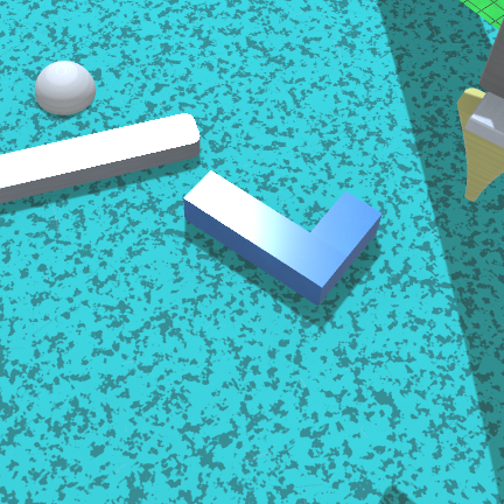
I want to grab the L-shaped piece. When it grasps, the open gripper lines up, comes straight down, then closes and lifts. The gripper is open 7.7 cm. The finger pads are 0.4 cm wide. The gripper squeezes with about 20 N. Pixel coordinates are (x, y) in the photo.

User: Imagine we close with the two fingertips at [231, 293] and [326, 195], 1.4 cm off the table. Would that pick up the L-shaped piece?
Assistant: Yes
